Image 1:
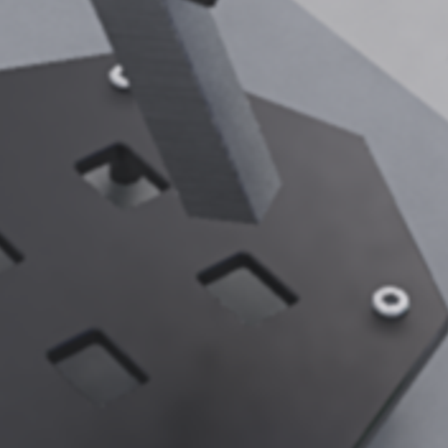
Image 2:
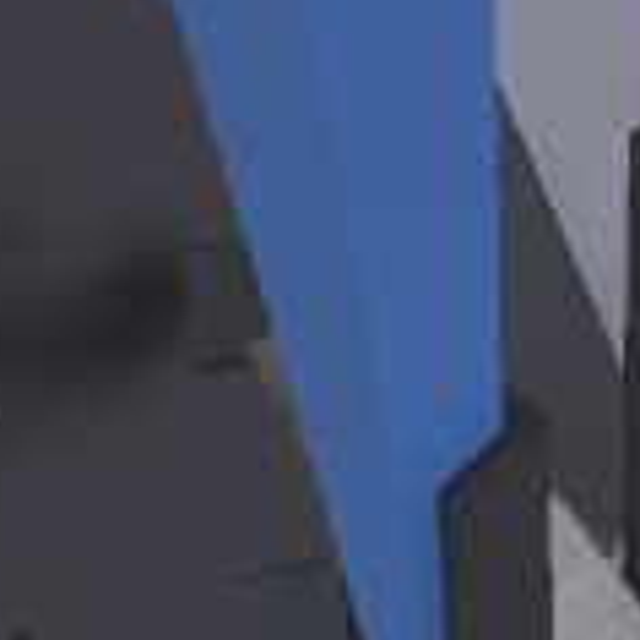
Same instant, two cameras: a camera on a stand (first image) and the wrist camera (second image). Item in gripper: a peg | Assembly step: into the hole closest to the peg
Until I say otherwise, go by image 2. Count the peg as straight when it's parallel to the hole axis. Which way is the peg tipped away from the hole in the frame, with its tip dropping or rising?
rising
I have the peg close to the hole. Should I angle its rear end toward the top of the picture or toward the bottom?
Top
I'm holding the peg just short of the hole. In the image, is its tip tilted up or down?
Up
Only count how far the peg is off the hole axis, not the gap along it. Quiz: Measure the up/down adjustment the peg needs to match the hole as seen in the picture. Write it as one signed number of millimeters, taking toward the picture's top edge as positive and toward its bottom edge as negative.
+1.9 mm
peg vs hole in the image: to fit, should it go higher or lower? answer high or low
high
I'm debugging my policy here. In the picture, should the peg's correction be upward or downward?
Upward
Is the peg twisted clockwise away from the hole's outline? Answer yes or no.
No
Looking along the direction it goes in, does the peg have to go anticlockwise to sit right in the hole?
No
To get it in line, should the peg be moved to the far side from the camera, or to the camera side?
To the far side from the camera, 1.5 mm.
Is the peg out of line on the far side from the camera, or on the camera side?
On the camera side, 1.5 mm.
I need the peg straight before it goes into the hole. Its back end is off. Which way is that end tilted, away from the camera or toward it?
Toward the camera.
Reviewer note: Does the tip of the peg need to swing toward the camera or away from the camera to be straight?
The tip needs to swing 4° toward the camera.
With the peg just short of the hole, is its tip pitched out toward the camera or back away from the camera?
Back away from the camera
